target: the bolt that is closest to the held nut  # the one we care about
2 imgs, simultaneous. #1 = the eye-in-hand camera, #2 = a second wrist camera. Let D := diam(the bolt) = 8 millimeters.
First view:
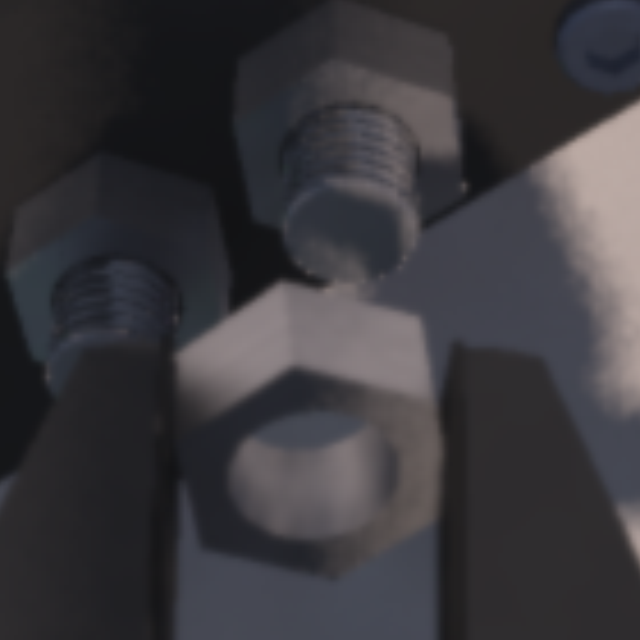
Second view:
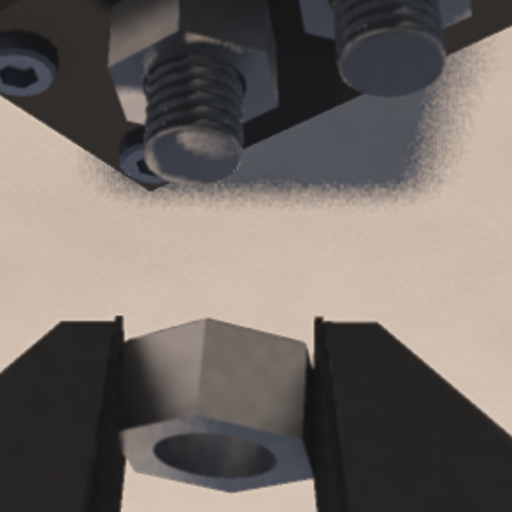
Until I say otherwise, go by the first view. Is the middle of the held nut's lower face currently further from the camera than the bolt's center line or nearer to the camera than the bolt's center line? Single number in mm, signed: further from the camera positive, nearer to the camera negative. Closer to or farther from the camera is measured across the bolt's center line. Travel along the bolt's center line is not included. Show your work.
The first view: leading end at (304, 389), bolt at (349, 234)
The second view: leading end at (223, 360), bolt at (193, 159)
Let g be the gap along the axis, d the offset away from the first view's camera, and s the offset to the right in the first view
s ≈ -2.3 mm
In the first view it looks 8.0 mm out along the axis: 0.63 g + 0.78 d + 0.01 s = 8.0
In the second view it looks 14.2 mm out along the axis: 0.83 g - 0.56 d + 0.02 s = 14.2
Solving: g = 15.6 mm, d = -2.3 mm
=> -2.3
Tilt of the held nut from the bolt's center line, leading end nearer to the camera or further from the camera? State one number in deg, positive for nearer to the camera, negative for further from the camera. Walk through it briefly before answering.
If it were straight, the held nut would be seen about 43° from end-on
It's seen about 40° from end-on
Its rear end leans 43 - 40 = 3° nearer to the camera, so its leading end points further from the camera
=> -3
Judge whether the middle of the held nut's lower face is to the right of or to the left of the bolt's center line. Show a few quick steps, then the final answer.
Leading end at (304, 389), bolt at (349, 234)
Gap along the axis ≈ 15.6 mm
Pushed straight on, it lands at (309, 202)
Its miss has a component of 40.9 px to the left
Scale that way ≈ 17.53 px/mm
Offset = 40.9 / 17.53 = 2.3 mm
=> left
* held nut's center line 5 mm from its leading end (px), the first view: (312, 453)
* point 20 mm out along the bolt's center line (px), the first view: (348, 481)
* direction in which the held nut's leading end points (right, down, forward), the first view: [-0.03, -0.65, 0.76]
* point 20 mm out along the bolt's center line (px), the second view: (188, 406)
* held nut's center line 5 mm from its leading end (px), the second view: (217, 430)
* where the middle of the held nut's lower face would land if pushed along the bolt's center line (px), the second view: (223, 175)
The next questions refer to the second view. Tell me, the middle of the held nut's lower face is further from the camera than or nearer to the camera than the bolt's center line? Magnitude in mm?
2.3 mm further
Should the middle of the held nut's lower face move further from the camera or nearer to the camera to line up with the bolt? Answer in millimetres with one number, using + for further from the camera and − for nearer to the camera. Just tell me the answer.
-2.3
